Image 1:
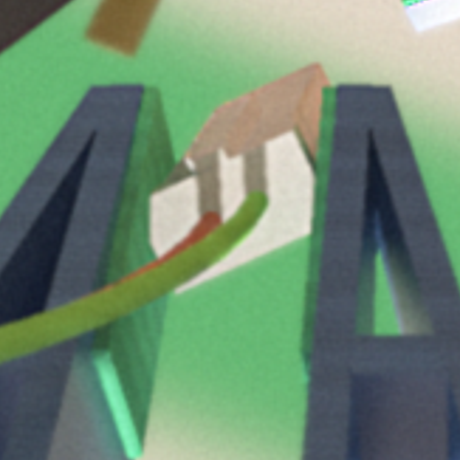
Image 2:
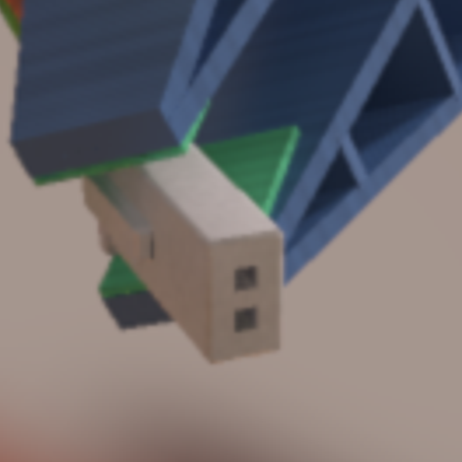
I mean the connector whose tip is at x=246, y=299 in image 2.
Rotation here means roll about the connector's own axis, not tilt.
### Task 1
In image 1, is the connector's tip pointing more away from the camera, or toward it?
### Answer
away

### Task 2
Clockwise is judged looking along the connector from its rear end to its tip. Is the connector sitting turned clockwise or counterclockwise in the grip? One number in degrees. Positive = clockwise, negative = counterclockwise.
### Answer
-25

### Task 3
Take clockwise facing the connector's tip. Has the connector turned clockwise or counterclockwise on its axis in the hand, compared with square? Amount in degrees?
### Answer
clockwise, 25 deg

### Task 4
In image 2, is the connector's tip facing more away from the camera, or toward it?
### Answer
toward

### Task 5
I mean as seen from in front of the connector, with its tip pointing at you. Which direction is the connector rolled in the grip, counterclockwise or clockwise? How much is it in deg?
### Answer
clockwise, 25 deg

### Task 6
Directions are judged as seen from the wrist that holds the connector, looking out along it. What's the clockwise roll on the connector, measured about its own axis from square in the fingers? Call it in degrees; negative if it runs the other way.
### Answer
-25
